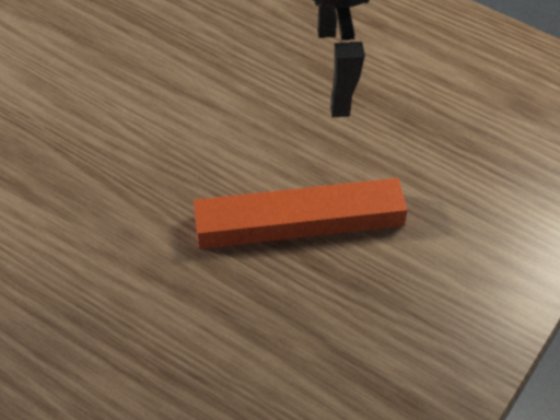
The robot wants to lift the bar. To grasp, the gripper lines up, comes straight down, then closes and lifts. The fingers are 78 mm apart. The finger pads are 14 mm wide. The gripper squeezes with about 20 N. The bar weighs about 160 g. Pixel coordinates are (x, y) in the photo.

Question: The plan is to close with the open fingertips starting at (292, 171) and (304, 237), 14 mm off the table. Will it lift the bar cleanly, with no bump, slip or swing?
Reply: Yes
